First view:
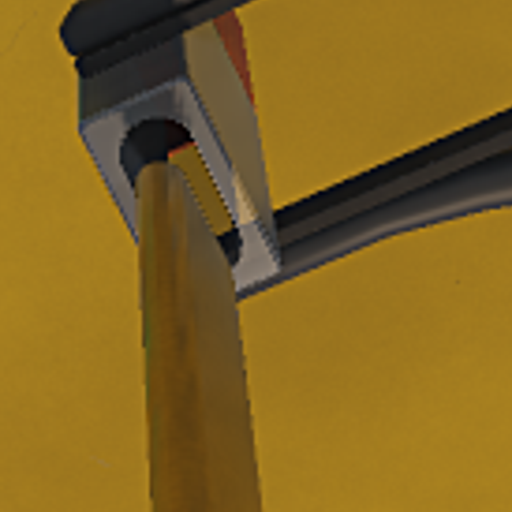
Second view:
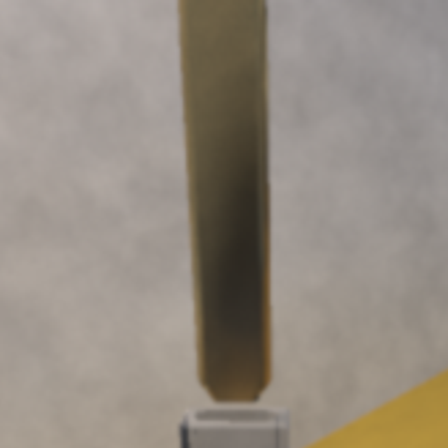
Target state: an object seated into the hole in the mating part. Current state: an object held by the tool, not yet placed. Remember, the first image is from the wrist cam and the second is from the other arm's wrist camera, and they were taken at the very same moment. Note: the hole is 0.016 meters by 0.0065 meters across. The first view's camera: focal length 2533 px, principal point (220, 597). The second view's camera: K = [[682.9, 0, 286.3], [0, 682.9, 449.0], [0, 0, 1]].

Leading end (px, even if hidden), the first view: (183, 214)
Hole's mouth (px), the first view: (181, 200)
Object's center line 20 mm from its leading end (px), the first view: (192, 317)
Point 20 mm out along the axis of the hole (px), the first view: (190, 301)
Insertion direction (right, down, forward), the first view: [-0.05, -0.53, 0.85]
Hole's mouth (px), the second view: (235, 415)
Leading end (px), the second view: (235, 400)
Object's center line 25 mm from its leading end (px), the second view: (230, 263)
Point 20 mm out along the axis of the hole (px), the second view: (232, 309)
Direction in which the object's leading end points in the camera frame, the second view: [0.00, 0.93, 0.38]
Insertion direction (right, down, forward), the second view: [0.00, 0.93, 0.38]
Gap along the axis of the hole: 0.0029 m
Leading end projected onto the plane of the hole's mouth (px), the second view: (235, 415)
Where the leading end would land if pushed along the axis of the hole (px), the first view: (182, 200)
